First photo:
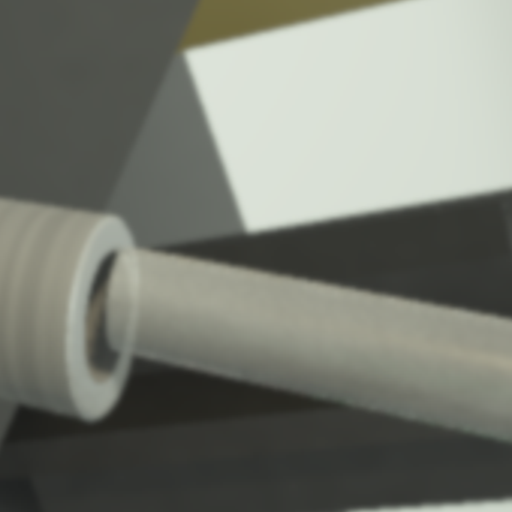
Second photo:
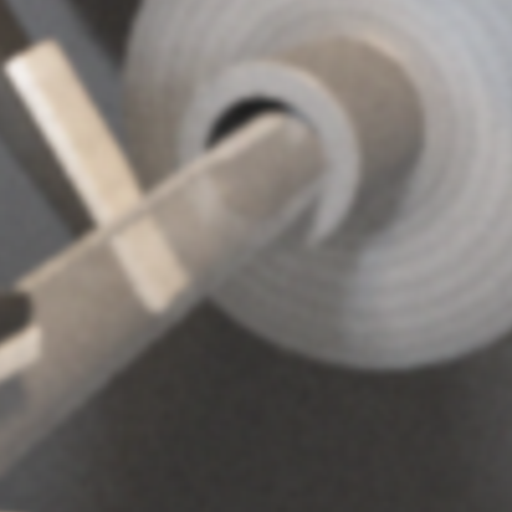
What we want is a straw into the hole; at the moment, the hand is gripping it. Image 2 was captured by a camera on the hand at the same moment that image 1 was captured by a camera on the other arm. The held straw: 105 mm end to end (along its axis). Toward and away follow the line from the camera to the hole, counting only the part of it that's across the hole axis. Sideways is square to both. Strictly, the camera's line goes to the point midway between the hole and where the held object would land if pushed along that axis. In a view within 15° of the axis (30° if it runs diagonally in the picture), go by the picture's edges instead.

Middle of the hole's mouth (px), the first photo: (107,316)
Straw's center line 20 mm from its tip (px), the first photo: (325,341)
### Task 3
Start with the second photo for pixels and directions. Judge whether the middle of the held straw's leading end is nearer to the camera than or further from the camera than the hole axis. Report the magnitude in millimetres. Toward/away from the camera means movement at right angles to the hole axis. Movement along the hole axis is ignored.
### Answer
1.8 mm nearer
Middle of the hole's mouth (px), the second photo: (263,158)
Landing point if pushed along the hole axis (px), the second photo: (283,161)
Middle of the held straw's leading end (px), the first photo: (120,297)
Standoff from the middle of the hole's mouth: 0.9 mm
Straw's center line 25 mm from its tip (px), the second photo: (203,222)
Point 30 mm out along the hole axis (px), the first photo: (425,380)
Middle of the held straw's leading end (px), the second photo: (281,162)
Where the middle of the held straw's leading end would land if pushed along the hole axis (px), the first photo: (112,296)
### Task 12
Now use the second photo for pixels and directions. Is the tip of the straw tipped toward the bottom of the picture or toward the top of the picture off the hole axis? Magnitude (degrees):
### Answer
4° up
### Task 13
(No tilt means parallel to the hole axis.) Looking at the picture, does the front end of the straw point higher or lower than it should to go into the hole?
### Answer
higher
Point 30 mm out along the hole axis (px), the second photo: (167,204)
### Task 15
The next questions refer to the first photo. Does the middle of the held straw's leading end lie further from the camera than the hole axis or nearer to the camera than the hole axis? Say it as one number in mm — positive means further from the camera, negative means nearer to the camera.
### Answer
0.6
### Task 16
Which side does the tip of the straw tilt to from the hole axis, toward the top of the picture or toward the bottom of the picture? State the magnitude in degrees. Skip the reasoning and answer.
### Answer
1° up
